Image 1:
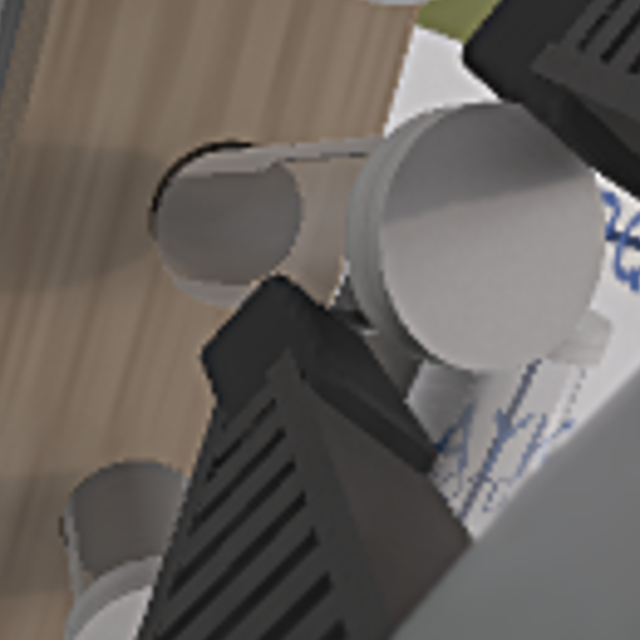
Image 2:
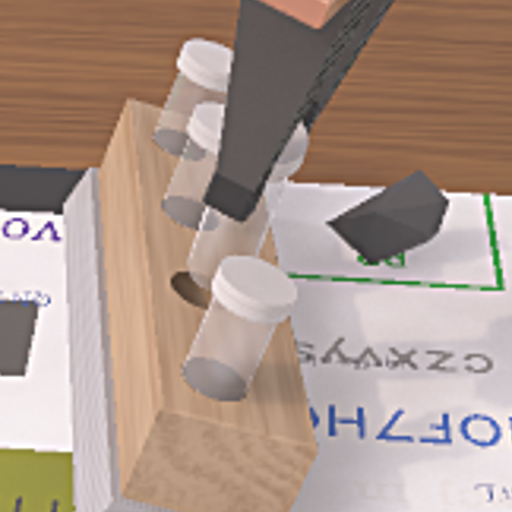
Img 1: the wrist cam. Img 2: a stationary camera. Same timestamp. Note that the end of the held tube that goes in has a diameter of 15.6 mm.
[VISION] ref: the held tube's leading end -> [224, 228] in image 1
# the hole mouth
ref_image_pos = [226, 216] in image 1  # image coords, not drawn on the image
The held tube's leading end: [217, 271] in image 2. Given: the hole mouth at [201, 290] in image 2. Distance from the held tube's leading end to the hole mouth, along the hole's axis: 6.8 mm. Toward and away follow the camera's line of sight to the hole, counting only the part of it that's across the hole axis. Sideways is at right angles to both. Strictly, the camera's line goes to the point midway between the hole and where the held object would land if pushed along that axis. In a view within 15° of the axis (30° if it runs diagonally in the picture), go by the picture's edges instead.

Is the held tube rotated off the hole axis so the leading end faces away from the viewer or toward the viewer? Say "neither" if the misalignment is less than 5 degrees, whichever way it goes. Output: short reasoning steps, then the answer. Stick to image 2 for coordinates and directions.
If it were straight, the held tube would be seen about 62° from end-on
It's seen about 41° from end-on
Its back end leans 62 - 41 = 21° toward the viewer, so its leading end points away from the viewer
Answer: away
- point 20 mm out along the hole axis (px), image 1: [264, 281]
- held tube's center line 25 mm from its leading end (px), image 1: [335, 232]
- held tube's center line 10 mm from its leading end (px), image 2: [227, 245]
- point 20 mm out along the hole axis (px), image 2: [230, 224]
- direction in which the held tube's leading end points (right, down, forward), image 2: [-0.21, 0.69, 0.69]
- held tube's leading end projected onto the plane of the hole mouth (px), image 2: [207, 293]
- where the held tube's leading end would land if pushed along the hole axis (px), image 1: [213, 208]
